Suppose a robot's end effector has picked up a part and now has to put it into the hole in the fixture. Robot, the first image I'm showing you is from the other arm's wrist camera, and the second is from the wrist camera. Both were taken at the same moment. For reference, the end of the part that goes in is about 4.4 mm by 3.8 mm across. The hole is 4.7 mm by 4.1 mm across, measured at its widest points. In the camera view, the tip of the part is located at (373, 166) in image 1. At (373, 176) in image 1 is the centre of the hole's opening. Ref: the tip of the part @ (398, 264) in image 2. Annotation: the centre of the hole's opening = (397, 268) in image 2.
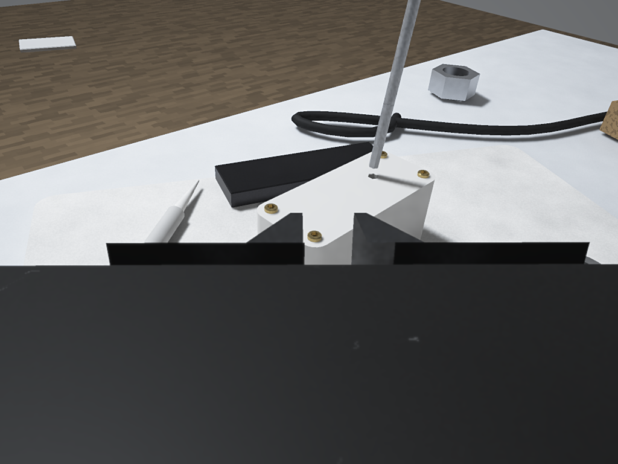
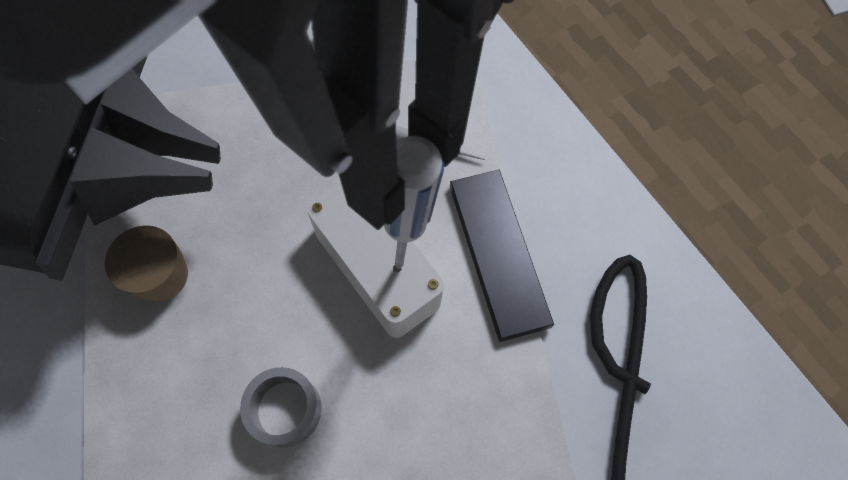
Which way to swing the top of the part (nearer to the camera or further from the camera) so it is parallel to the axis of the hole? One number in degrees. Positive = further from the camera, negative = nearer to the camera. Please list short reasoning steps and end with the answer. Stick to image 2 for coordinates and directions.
If it were straight, the part would be seen about 19° from end-on
It's seen about 13° from end-on
Its top leans 19 - 13 = 6° nearer to the camera, so its leading end points further from the camera
Final answer: 6
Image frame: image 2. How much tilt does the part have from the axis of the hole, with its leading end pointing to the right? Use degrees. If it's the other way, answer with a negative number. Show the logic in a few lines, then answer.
Leading end at (398, 264)
50 mm back along its center line: (402, 238)
If it were straight, that would be at (397, 226)
The difference has a component of 4.7 px to the right
At about 2.38 px/mm, that's 4.7 / 2.38 = 2.0 mm
Its top leans asin(2.0 / 50) = 2° that way, so its leading end points to the left
Final answer: -2
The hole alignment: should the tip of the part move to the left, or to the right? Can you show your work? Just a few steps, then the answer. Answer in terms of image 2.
Leading end at (398, 264), hole at (397, 268)
Gap along the axis ≈ 4.0 mm
Pushed straight in, it lands at (399, 267)
Its miss has a component of 2.0 px to the right
Scale that way ≈ 2.01 px/mm
Offset = 2.0 / 2.01 = 1.0 mm
Final answer: left
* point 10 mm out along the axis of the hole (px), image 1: (376, 155)
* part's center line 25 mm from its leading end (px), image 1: (387, 110)
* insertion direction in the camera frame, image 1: [-0.06, 0.80, 0.60]
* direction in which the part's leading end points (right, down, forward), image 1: [-0.15, 0.83, 0.54]
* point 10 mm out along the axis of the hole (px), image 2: (396, 261)
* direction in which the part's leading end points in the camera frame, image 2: [-0.07, 0.26, 0.96]
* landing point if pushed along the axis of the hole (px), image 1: (372, 175)
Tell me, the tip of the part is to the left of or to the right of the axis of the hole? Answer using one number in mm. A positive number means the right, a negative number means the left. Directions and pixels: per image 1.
-0.6
